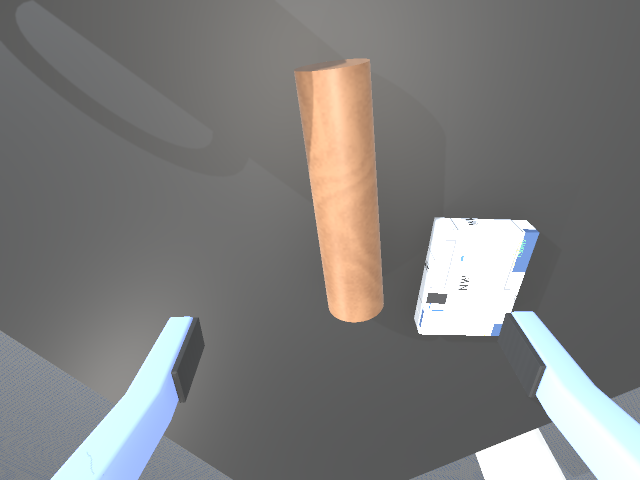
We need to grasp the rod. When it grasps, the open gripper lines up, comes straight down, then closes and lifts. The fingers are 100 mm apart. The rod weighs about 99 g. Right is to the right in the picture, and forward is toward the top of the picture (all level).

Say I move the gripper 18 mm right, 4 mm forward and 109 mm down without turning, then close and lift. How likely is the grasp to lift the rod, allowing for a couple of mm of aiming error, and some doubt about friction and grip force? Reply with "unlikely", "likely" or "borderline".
likely

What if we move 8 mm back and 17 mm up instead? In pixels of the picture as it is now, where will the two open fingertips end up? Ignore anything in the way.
(192, 389) and (517, 384)

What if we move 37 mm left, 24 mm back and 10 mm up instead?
(97, 404) and (390, 400)
